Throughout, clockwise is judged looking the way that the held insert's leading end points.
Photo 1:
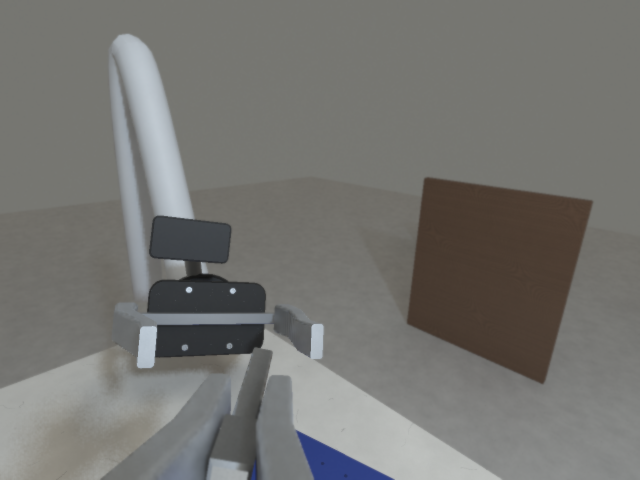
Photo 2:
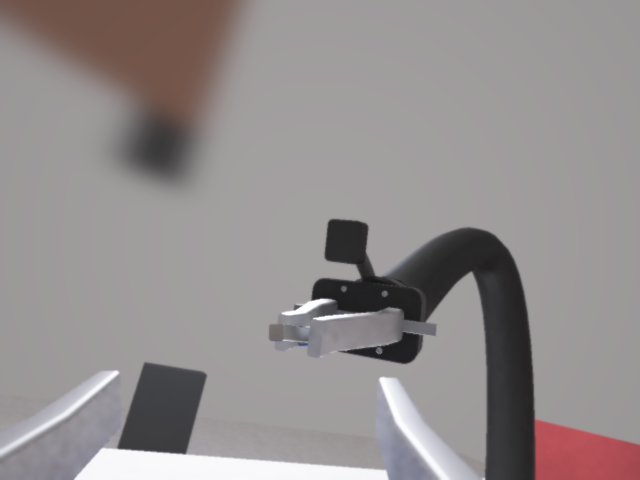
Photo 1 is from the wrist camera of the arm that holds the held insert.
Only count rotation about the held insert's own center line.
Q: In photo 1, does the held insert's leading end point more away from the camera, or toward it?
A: Away
